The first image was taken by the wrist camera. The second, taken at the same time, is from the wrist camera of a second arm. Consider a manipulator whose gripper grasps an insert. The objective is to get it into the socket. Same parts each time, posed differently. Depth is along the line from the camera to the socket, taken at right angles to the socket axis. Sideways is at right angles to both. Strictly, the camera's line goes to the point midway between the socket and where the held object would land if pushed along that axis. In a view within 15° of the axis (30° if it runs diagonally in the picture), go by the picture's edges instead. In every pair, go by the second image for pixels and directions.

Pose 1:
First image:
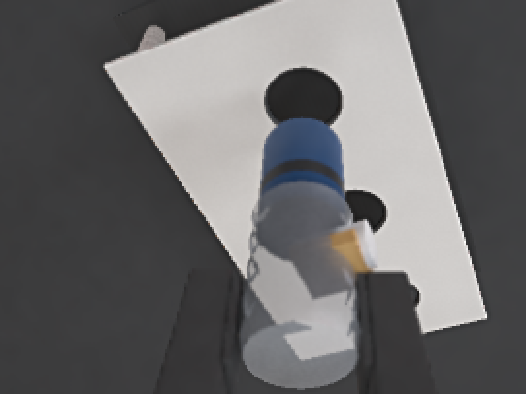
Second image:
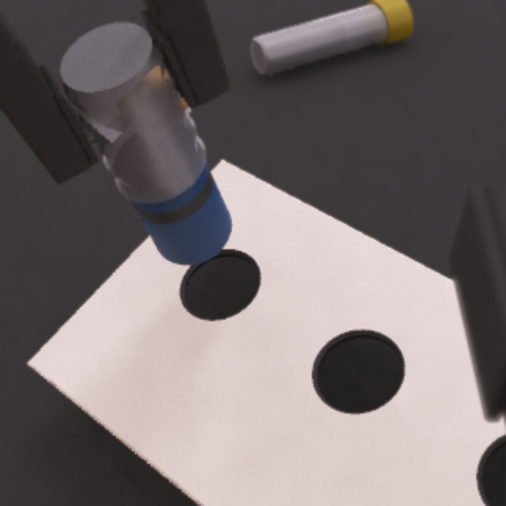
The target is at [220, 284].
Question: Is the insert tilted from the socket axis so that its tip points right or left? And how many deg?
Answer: 0°

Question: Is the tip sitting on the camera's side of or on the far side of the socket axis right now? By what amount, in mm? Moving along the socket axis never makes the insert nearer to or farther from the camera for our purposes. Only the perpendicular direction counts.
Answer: 0.0 mm

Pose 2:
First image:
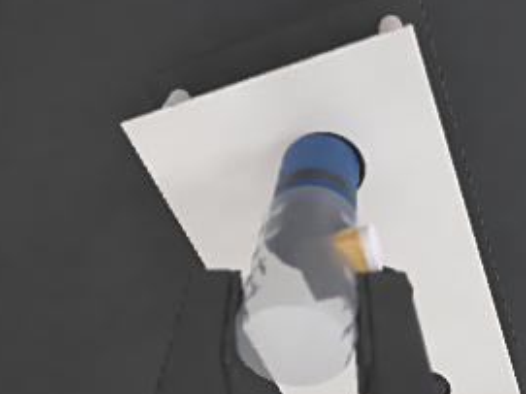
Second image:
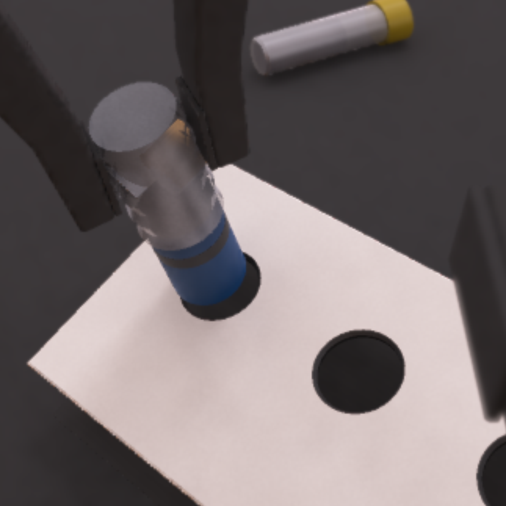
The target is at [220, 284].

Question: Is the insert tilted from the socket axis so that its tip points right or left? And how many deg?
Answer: 0°

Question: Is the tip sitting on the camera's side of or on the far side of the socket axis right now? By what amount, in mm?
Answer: far side, 1.9 mm

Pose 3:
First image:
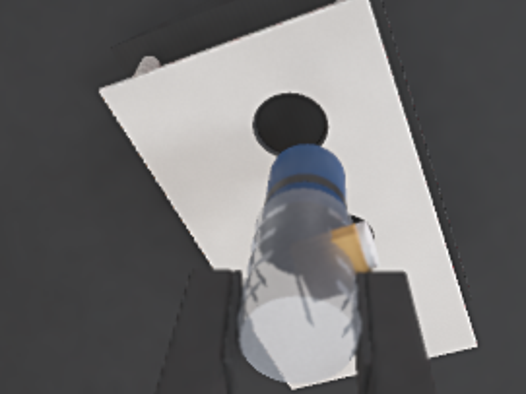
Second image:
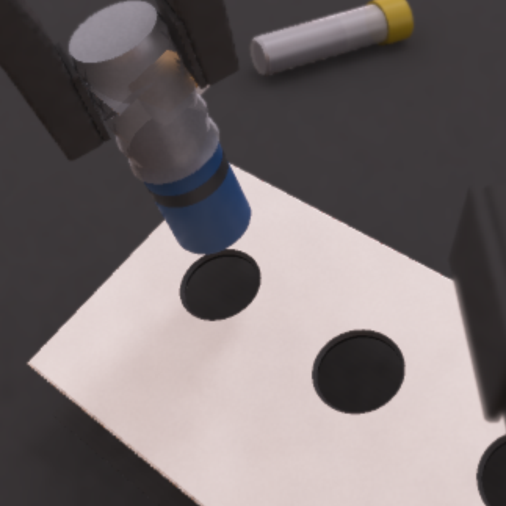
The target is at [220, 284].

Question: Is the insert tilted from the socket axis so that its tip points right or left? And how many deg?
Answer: right, 2°

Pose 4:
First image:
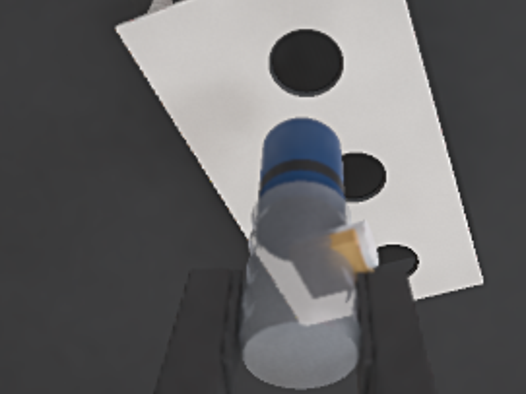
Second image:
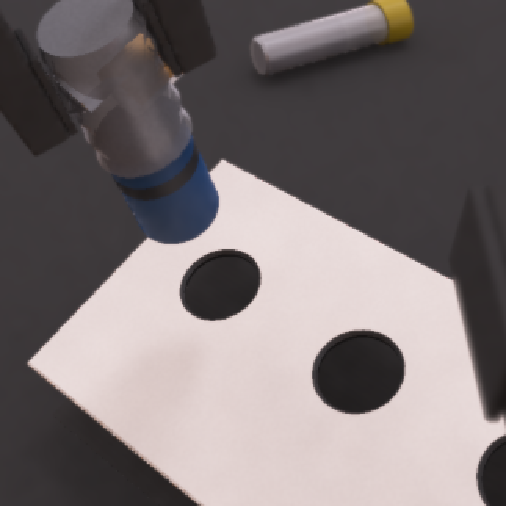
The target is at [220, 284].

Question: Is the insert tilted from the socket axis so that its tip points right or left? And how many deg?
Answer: 0°

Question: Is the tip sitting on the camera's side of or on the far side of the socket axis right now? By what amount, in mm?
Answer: camera's side, 3.5 mm

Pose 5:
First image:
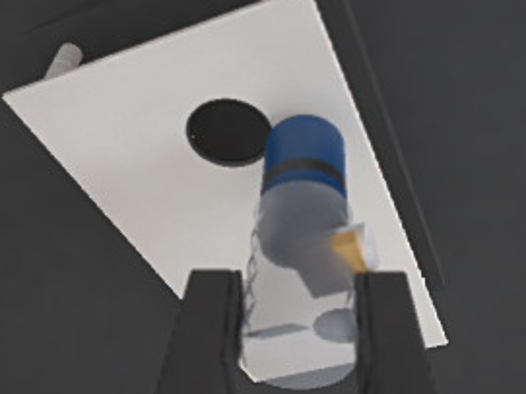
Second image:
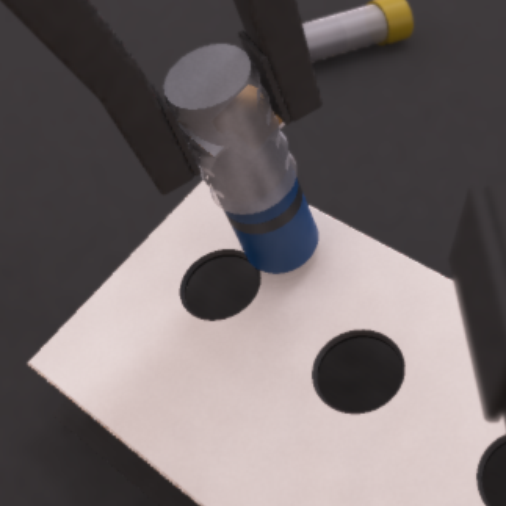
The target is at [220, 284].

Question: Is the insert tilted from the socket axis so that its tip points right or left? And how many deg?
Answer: right, 1°

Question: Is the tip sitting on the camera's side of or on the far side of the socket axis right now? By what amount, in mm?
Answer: far side, 1.1 mm
